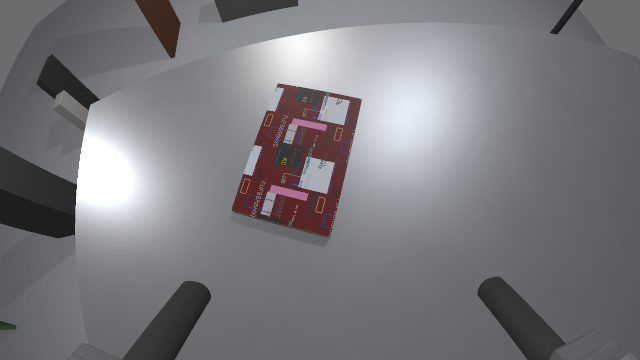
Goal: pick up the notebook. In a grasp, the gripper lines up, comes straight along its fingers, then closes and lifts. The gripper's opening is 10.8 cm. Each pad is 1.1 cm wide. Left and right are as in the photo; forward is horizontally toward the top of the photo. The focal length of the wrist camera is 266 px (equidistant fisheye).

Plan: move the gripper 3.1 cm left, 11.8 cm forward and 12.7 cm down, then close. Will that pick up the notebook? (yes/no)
no

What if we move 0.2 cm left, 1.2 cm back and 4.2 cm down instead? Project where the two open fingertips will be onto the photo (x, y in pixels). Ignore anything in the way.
(238, 305) and (433, 303)
